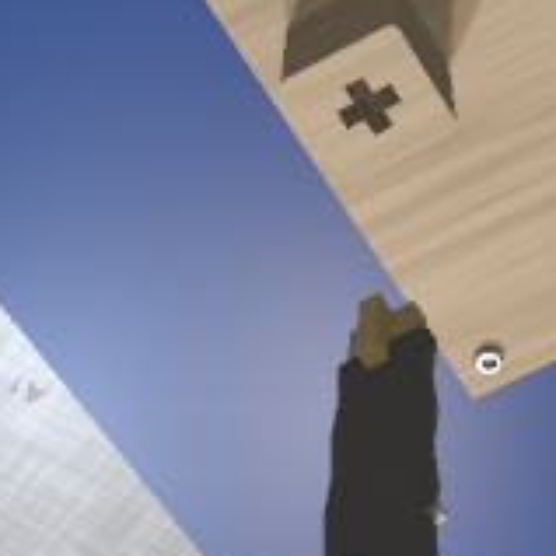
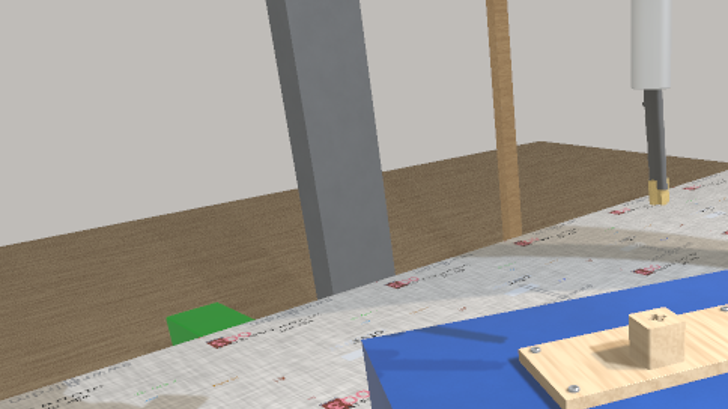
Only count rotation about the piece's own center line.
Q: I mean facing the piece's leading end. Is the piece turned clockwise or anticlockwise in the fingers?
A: Clockwise
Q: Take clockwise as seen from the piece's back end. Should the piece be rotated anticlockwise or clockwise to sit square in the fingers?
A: Clockwise
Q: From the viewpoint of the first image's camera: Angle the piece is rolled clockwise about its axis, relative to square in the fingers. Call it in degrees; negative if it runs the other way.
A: -30
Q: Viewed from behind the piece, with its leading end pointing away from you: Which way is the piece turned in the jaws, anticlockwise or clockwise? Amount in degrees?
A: Anticlockwise, 30 degrees
